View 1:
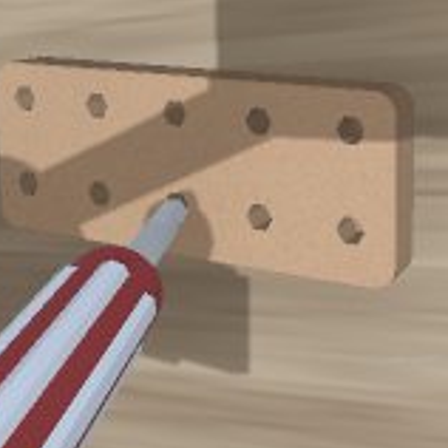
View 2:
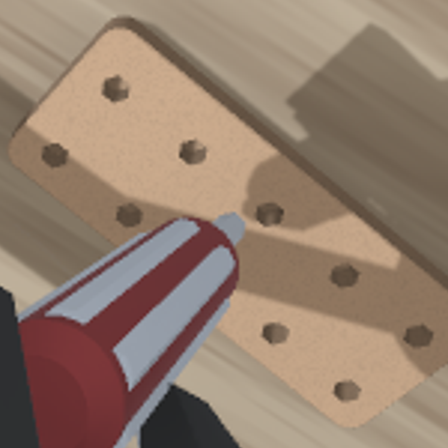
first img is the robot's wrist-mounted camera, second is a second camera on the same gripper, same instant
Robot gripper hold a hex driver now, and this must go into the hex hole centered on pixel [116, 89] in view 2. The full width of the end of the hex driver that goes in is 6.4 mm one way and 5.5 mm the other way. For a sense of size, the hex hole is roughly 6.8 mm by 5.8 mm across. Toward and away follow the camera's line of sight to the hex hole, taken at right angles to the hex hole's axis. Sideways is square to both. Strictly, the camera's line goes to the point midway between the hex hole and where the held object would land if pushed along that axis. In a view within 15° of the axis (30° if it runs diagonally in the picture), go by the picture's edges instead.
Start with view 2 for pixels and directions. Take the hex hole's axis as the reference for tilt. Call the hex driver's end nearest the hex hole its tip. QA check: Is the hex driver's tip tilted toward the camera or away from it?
The tip is tilted 16° away from the camera.

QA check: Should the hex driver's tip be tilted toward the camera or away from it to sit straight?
The tip should be tilted 16° toward the camera.

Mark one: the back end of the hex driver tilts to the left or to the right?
left

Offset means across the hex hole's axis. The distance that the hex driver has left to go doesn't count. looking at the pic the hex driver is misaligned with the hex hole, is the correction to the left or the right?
to the left

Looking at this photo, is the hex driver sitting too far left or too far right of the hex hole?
It's sitting too far right.

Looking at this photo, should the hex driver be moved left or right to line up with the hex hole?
It should be moved left.

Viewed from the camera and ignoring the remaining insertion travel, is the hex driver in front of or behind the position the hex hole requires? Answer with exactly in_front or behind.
behind
